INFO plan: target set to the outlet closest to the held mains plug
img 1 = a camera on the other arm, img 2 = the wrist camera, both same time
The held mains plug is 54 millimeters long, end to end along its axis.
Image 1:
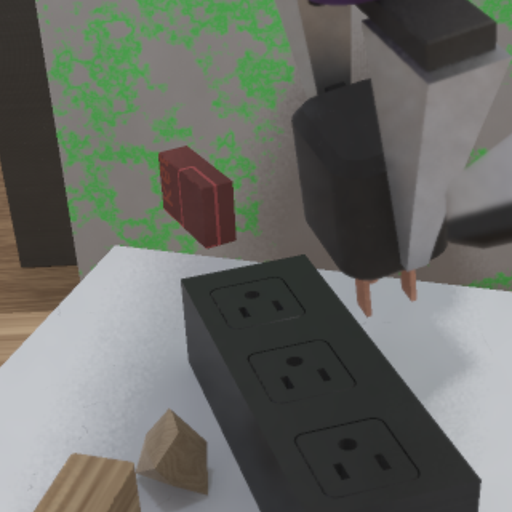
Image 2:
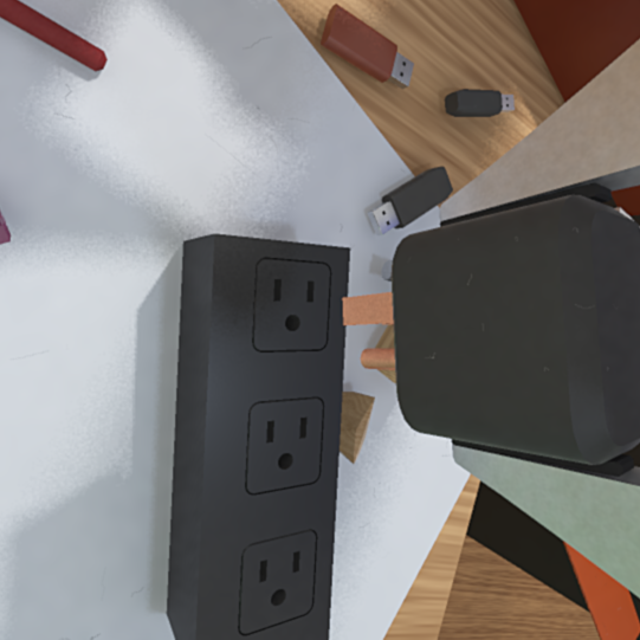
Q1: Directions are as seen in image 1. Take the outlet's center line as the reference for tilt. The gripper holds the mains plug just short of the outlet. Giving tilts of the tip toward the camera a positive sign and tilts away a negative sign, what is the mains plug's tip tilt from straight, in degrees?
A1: -10°
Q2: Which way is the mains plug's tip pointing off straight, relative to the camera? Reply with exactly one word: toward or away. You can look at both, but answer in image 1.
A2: away
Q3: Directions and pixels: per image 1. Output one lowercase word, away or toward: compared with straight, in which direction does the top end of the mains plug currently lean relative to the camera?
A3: toward
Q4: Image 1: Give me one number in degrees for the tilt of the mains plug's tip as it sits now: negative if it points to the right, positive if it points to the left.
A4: -5°
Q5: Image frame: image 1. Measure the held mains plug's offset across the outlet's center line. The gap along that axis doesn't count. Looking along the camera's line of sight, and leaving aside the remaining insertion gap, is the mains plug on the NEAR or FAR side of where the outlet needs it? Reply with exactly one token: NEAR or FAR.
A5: FAR
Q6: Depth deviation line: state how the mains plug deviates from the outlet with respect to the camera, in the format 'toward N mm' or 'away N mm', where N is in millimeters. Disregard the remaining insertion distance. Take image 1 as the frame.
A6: away 6.3 mm
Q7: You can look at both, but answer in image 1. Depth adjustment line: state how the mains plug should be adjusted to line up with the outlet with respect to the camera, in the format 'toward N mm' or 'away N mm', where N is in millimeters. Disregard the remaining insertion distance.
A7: toward 6.3 mm
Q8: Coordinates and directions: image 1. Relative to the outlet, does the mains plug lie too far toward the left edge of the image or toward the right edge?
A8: It lies too far toward the right edge.
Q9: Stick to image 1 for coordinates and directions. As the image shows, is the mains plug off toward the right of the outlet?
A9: Yes
